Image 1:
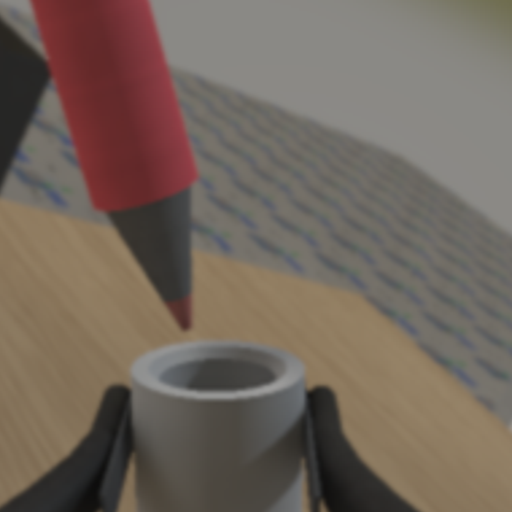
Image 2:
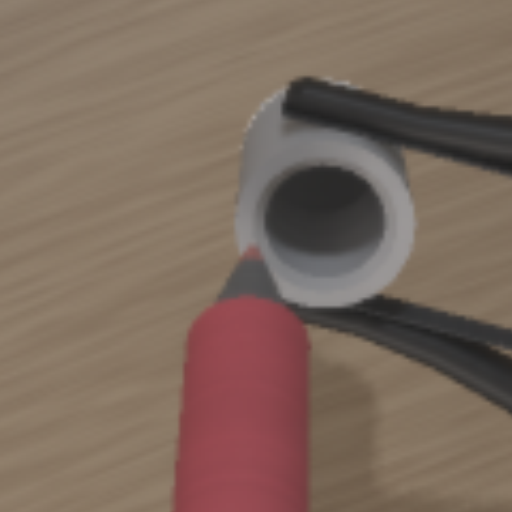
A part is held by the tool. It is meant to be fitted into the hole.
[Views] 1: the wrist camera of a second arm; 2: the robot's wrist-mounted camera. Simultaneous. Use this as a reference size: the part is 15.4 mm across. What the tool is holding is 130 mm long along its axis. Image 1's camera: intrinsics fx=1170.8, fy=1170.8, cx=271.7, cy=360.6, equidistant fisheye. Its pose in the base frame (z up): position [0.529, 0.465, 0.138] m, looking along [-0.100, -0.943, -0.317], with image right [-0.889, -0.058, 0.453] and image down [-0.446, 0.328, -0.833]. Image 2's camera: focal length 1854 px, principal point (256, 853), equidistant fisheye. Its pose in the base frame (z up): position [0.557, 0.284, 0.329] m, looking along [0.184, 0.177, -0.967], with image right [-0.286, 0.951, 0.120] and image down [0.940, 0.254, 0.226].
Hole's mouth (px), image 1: (217, 367)
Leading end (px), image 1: (187, 329)
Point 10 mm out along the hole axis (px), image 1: (217, 297)
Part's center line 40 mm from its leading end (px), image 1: (107, 61)
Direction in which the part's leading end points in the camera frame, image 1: [0.25, 0.89, 0.38]
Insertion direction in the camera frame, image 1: [-0.01, 0.94, 0.33]
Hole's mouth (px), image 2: (325, 225)
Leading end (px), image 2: (252, 249)
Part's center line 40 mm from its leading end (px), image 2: (243, 445)
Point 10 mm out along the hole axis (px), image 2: (326, 250)
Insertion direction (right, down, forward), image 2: [0.02, -0.62, 0.78]
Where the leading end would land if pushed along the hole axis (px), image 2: (253, 242)
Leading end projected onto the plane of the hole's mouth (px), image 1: (187, 347)
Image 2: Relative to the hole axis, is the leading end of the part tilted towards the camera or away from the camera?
Towards
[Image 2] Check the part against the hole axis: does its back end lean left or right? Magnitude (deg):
0°
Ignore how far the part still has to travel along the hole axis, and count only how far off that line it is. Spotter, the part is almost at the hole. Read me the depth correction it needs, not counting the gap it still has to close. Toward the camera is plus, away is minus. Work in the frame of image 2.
+2.5 mm
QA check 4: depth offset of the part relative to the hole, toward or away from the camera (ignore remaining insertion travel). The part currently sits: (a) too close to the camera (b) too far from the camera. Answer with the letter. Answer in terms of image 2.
b
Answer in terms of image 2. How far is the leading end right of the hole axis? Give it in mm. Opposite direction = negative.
-9.5
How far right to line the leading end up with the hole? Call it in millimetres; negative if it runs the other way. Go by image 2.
9.5
